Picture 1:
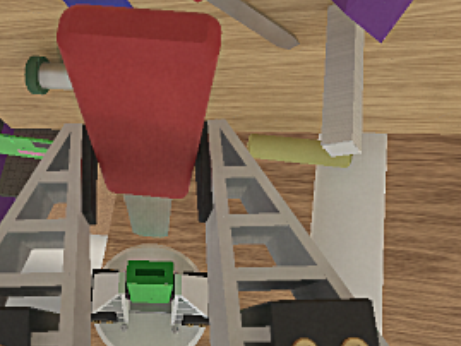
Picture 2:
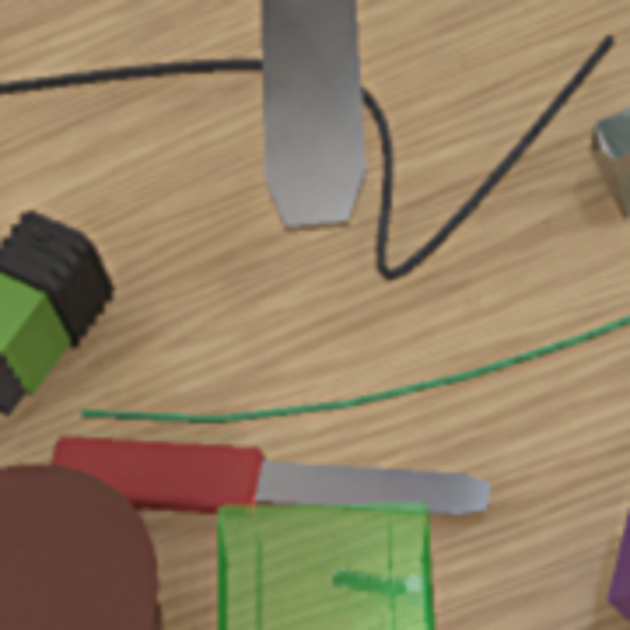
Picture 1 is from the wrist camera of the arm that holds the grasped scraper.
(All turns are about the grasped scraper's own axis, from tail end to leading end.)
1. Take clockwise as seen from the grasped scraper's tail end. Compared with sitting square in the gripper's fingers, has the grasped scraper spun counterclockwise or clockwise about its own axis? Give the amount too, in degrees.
clockwise, 7.4°
